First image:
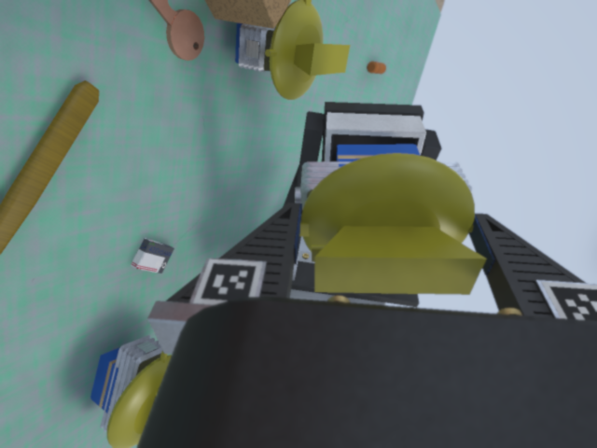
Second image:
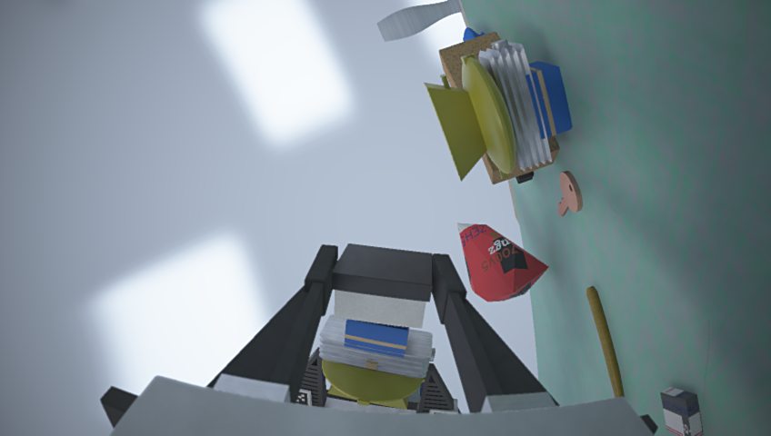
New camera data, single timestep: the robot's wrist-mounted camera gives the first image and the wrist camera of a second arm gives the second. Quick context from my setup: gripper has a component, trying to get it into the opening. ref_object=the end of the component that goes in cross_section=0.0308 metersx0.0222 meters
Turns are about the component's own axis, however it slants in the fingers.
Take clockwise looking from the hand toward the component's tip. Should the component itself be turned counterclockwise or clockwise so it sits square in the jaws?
clockwise
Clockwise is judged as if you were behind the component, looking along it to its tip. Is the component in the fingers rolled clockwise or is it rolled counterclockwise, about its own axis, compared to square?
counterclockwise
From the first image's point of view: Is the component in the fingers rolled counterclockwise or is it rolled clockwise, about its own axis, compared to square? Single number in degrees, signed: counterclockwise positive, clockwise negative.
2
